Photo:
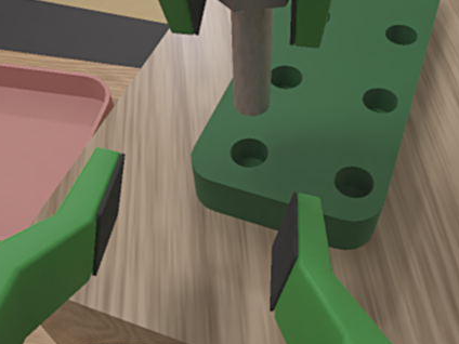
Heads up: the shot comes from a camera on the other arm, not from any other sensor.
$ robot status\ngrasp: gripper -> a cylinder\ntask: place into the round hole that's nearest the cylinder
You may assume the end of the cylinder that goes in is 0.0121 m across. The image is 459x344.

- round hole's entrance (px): (249, 152)
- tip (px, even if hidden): (252, 104)
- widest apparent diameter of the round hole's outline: 38 px
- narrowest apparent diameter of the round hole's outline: 29 px
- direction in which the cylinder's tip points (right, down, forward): [0.01, 0.57, 0.82]
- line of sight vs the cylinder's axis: 45°
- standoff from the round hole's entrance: 24.9 mm
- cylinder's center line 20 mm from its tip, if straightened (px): (251, 57)
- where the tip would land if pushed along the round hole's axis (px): (252, 152)
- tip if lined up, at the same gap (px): (248, 104)
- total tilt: 0°
